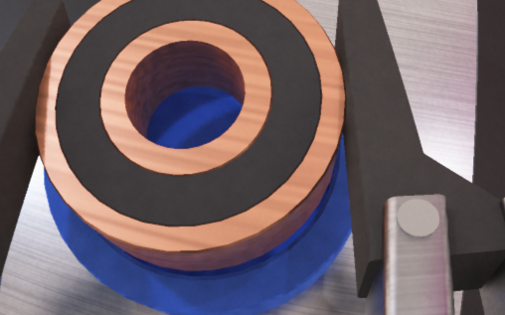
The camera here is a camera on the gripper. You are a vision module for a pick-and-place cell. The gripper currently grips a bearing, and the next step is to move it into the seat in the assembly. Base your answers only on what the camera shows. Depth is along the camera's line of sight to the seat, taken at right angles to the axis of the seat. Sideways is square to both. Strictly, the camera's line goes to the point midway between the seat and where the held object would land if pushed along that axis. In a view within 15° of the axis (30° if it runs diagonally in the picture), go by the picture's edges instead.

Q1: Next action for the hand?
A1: It's lined up and straight, so push it straight in.

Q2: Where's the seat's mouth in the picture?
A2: (201, 142)

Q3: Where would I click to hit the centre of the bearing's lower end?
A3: (198, 132)

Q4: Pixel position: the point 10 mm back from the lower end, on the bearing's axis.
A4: (188, 106)

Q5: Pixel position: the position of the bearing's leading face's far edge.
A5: (162, 26)

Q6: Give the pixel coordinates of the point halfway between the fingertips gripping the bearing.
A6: (198, 25)

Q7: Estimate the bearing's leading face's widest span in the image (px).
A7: 272

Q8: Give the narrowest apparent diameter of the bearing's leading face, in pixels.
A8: 248

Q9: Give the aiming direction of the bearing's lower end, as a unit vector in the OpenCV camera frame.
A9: [0.00, 0.55, 0.84]

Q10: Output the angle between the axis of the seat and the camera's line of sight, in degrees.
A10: 23.7

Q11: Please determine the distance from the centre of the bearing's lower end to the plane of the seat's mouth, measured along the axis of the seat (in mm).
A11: 4.5

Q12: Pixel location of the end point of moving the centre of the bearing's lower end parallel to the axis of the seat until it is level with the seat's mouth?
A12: (201, 143)

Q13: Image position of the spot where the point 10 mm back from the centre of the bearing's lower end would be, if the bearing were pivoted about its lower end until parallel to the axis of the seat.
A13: (188, 106)
